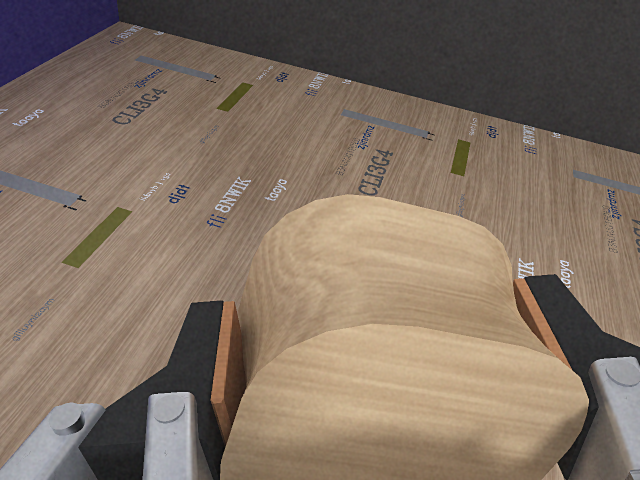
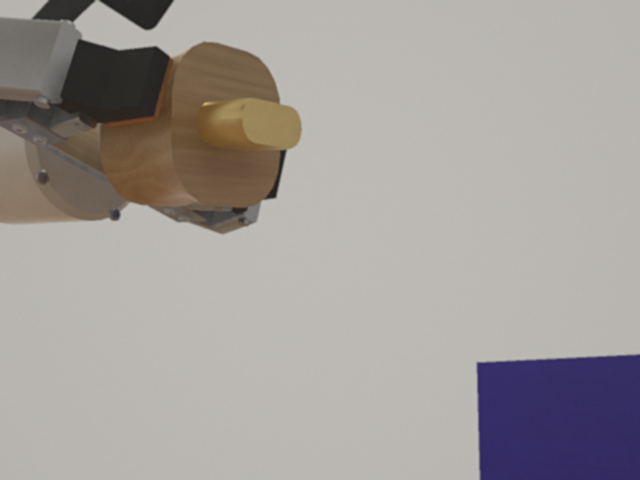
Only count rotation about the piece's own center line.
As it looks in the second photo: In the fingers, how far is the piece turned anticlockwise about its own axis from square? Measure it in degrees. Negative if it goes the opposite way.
20
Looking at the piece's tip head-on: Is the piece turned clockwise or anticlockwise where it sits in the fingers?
Anticlockwise
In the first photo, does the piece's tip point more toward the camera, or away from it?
Away
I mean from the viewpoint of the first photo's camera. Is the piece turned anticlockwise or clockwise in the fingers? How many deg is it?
20° clockwise
